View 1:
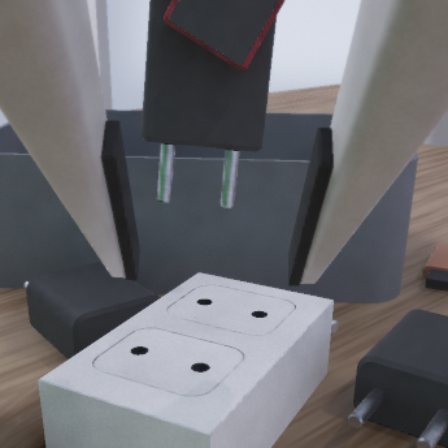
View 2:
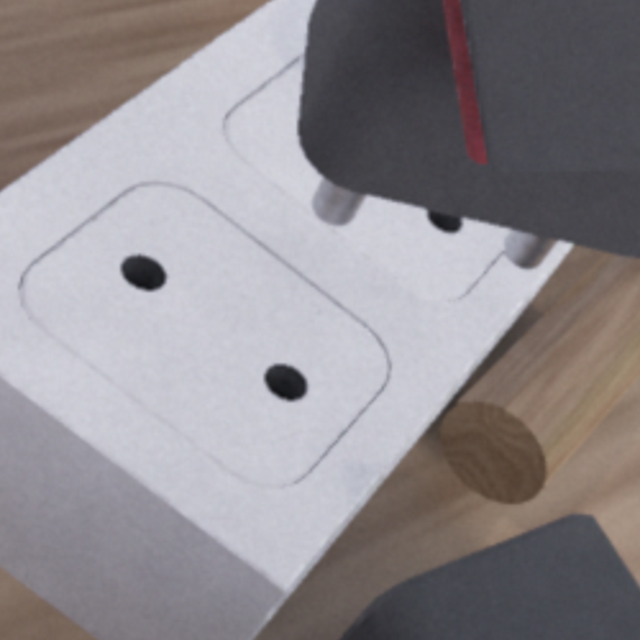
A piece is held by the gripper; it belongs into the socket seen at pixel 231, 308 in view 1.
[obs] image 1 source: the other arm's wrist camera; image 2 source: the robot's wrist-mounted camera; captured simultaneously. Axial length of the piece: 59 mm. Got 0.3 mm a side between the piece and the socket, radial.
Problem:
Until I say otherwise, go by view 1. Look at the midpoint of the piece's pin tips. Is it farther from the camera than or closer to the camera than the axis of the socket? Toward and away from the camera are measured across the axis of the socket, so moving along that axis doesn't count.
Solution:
Farther
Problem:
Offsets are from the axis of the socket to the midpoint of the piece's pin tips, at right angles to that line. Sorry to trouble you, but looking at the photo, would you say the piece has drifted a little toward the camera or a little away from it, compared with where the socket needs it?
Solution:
away
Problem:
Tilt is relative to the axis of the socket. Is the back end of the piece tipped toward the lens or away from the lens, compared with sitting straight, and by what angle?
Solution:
Away from the lens, 9.7°
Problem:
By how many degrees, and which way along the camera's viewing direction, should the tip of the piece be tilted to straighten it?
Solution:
9.7° away from the camera
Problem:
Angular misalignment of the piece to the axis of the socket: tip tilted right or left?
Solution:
Left
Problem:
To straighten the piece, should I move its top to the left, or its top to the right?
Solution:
Top to the left
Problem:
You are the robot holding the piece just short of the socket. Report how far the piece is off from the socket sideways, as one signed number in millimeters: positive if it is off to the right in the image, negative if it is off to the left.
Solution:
-11 mm
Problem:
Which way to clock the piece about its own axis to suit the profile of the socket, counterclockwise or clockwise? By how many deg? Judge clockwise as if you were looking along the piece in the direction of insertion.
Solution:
Clockwise, 31.4°
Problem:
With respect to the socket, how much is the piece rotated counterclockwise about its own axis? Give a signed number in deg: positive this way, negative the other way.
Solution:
+31.4
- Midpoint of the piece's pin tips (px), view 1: (195, 204)
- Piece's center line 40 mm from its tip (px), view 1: (207, 63)
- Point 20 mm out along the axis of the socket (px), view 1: (232, 246)
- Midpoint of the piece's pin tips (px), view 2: (429, 231)
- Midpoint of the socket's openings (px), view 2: (215, 327)
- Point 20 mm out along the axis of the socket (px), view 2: (284, 211)
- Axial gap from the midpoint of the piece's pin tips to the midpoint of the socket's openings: 31 mm
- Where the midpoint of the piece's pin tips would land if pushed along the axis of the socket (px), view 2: (308, 408)
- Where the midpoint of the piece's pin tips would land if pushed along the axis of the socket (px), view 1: (195, 298)
